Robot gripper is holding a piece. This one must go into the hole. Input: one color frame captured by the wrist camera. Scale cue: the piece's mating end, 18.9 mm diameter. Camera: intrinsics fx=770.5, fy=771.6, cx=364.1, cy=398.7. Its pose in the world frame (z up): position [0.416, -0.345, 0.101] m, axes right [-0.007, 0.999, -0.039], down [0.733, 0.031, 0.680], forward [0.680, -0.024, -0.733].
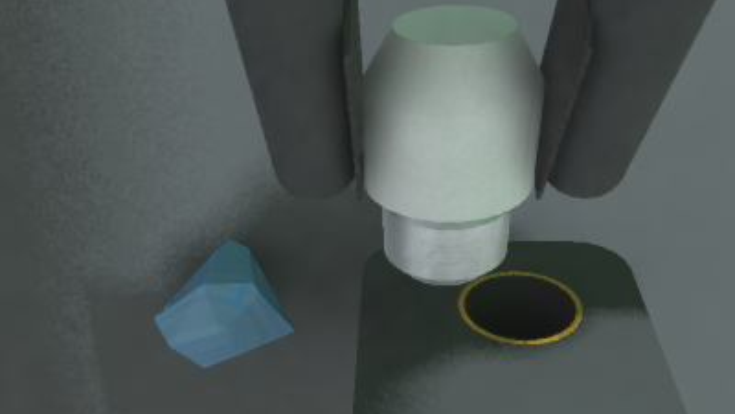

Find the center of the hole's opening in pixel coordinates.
(519, 306)
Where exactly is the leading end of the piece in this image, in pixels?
(444, 261)
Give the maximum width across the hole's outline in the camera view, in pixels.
113 px
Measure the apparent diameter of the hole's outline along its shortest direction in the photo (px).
65 px
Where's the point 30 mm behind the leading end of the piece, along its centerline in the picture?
(452, 65)
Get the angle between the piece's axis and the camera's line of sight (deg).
57°
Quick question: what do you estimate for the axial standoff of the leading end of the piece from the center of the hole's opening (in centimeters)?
1.25 cm
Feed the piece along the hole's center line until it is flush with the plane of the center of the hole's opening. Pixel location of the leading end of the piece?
(441, 325)
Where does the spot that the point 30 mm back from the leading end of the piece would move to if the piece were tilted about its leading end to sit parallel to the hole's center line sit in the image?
(453, 65)
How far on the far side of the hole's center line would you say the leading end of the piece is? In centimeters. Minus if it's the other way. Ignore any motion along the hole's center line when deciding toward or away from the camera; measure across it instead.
-0.71
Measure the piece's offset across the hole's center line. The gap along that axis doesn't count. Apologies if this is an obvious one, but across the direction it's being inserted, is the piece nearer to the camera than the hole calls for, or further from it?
nearer
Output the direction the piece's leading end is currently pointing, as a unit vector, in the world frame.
[1.00, 0.04, 0.00]
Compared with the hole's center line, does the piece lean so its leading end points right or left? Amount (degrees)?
0°
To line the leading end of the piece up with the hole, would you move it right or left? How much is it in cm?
Right, 1.29 cm
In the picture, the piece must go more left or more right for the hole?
More right
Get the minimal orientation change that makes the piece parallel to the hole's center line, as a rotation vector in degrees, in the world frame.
[0, 0, 0]
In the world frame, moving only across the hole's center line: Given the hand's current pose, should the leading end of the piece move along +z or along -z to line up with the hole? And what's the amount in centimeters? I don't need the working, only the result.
-z, 0.54 cm
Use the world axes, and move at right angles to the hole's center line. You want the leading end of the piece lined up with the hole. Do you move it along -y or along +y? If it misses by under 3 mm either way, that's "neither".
+y
